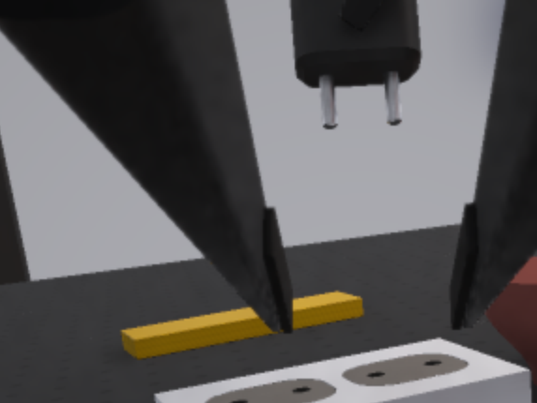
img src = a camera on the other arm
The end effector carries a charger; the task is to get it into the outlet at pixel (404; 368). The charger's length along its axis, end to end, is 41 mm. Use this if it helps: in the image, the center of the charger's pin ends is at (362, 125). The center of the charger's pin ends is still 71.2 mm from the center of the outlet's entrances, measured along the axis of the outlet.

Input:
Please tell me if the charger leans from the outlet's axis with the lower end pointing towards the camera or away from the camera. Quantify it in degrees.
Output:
Towards, 21°
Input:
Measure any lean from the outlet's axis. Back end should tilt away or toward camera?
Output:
toward
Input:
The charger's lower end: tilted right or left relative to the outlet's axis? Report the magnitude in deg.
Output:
Left, 1°
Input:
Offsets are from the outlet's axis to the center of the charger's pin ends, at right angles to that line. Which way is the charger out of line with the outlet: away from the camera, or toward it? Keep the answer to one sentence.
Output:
It is out of line away from the camera.
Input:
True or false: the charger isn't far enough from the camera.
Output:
False
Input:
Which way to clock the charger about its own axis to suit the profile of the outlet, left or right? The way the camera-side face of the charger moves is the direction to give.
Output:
Right
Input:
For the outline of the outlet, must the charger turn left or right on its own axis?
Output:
Right
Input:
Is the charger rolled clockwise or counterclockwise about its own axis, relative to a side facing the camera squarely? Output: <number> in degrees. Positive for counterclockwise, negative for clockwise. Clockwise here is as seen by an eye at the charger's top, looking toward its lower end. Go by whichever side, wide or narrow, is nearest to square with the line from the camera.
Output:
3
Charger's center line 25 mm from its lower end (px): (356, 42)
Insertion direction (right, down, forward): [0.10, 0.95, 0.30]
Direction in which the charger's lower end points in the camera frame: [0.08, 1.00, -0.06]
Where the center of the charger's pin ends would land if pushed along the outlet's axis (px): (385, 359)
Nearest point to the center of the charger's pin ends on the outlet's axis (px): (381, 123)
